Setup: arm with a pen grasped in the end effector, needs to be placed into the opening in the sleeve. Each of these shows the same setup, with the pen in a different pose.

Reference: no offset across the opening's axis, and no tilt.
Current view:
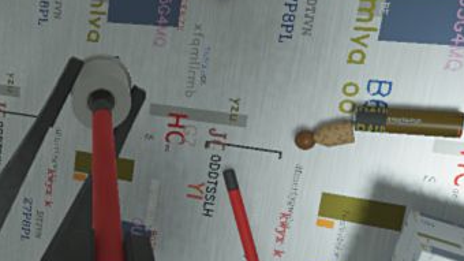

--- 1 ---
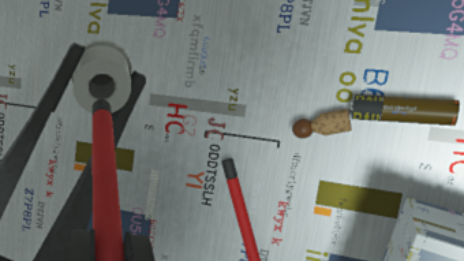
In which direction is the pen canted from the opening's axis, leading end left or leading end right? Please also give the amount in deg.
0°
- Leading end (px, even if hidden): (101, 107)
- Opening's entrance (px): (101, 87)

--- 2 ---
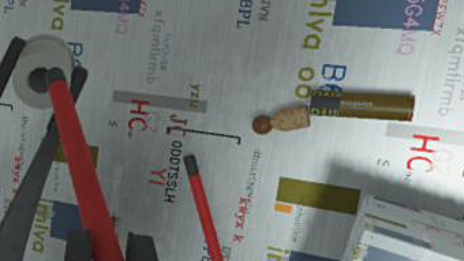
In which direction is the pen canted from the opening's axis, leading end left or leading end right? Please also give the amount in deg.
Left, 11°
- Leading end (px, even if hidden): (54, 75)
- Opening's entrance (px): (41, 81)
